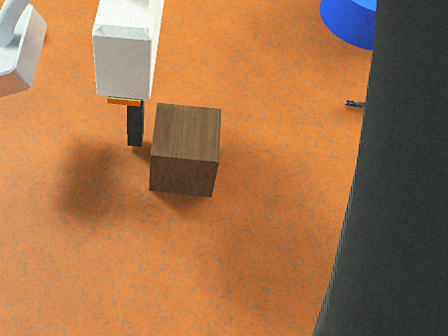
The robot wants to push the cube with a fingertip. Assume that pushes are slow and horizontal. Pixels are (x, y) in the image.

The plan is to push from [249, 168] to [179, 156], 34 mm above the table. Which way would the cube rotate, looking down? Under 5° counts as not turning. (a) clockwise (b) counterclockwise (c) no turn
a
